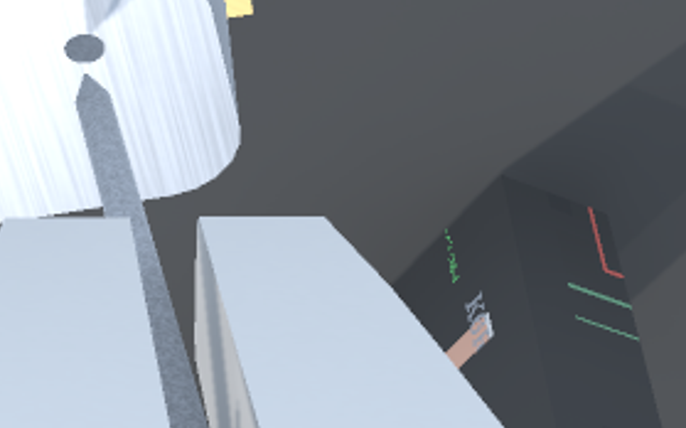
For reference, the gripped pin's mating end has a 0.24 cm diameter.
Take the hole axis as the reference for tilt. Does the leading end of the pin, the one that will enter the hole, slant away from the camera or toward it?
away

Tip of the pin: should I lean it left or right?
Right.

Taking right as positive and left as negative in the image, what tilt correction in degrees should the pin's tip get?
6°

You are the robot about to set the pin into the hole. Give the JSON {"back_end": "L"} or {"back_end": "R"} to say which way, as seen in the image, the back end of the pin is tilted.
{"back_end": "R"}
